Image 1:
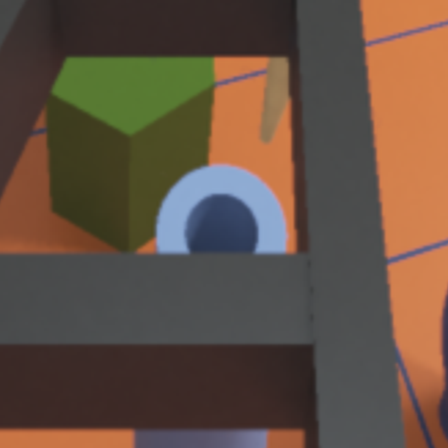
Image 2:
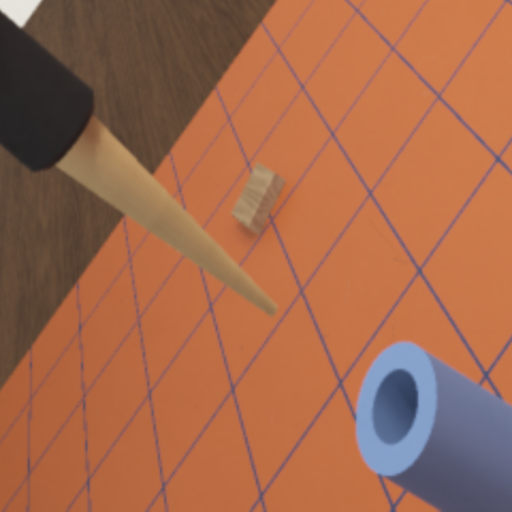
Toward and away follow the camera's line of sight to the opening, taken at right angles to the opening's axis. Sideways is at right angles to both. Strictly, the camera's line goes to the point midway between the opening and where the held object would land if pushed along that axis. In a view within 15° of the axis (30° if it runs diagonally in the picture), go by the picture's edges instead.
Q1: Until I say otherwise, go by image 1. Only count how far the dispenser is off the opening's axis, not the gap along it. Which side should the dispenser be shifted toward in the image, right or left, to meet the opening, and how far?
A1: Left, 4 mm
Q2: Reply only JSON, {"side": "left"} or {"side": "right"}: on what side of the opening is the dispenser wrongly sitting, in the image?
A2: {"side": "right"}
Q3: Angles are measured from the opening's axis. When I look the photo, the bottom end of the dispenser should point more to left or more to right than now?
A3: right
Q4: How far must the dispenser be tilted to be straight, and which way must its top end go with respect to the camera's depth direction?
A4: 6 degrees, top end toward the camera
